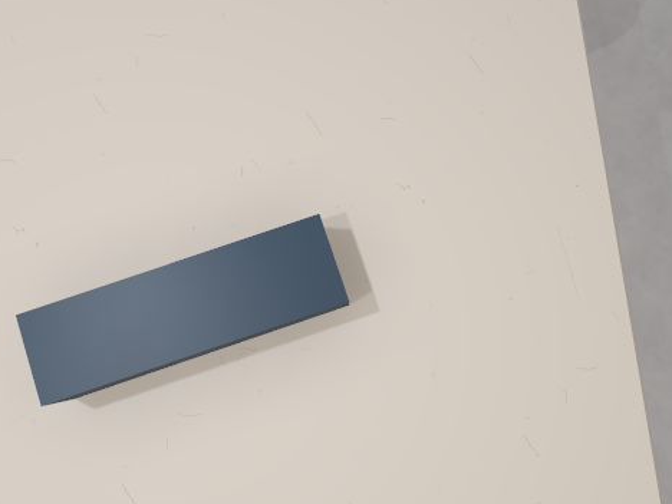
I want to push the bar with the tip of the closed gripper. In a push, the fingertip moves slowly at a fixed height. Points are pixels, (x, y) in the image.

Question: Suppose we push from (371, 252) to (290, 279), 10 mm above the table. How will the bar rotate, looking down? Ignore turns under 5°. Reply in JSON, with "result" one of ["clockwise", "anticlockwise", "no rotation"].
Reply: {"result": "no rotation"}
